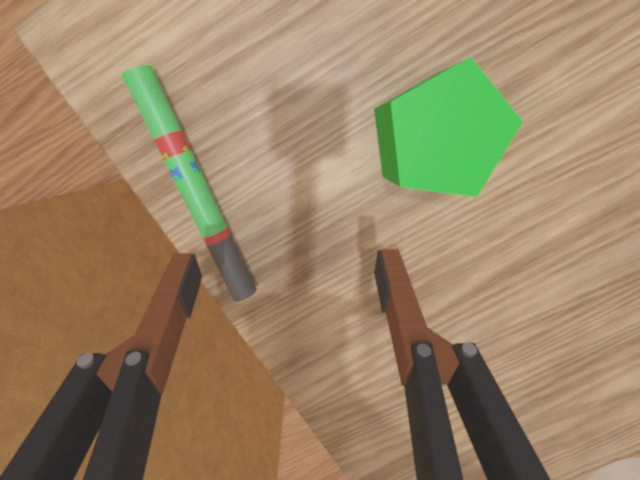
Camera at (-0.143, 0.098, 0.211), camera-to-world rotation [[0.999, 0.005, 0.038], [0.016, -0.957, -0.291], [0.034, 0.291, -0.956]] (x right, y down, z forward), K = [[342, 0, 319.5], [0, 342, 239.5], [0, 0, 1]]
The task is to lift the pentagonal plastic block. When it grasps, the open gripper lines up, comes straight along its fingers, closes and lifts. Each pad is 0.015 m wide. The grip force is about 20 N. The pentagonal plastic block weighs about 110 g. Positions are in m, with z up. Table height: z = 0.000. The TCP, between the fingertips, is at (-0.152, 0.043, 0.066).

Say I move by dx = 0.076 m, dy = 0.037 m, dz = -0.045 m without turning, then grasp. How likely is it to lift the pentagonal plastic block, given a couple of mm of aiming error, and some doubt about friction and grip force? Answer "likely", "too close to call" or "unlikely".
likely
